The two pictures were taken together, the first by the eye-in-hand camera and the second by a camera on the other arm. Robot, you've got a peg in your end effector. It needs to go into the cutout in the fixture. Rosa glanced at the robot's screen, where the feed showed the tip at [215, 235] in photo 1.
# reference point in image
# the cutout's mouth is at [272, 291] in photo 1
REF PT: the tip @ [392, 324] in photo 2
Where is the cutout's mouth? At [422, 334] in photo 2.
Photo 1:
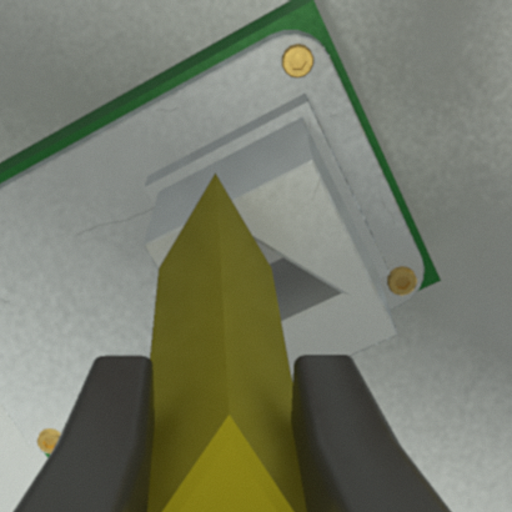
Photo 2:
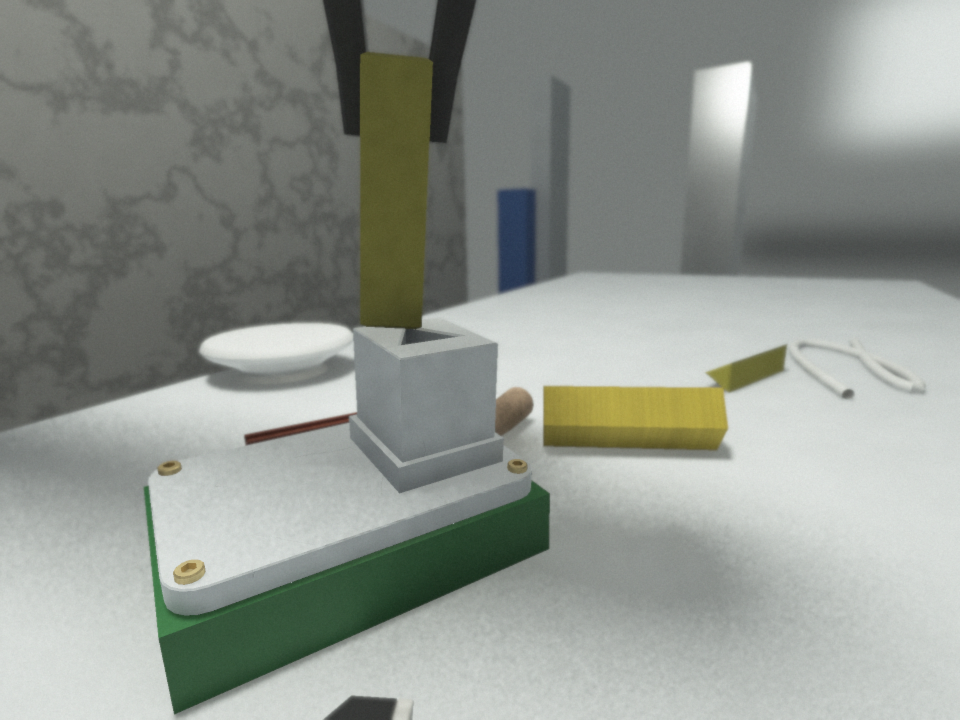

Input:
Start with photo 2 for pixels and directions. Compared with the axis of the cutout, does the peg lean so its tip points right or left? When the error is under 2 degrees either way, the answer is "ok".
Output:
Left
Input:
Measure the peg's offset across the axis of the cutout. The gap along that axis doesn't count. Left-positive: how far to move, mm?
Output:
-9 mm
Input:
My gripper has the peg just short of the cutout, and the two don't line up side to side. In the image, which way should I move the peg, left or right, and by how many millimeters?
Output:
Right, 9 mm
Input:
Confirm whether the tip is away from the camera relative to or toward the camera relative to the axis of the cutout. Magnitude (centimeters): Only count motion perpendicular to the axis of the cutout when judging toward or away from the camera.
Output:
Away, 1.0 cm
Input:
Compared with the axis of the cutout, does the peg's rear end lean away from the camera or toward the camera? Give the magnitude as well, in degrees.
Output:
Toward, 1 degree
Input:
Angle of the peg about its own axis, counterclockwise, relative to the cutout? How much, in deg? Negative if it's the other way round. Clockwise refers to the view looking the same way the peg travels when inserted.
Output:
-28
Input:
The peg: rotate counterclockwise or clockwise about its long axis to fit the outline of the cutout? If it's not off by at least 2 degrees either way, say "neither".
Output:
Counterclockwise
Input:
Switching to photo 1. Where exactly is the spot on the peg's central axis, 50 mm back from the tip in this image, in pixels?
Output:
[222, 392]
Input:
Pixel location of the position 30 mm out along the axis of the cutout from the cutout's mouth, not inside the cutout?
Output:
[278, 378]
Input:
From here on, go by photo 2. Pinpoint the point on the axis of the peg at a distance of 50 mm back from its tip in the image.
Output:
[396, 150]
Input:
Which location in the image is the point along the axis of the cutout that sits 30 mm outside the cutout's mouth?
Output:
[422, 229]
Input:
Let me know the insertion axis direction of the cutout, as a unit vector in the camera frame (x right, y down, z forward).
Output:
[-0.03, 0.95, 0.32]
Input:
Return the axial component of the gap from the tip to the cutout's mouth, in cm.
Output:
0.1 cm
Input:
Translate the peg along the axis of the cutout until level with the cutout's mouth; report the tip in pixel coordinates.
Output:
[392, 326]
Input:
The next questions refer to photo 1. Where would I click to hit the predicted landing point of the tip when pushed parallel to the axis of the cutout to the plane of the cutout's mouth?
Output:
[215, 233]
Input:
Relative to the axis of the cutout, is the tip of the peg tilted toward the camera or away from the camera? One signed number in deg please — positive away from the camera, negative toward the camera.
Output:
-1
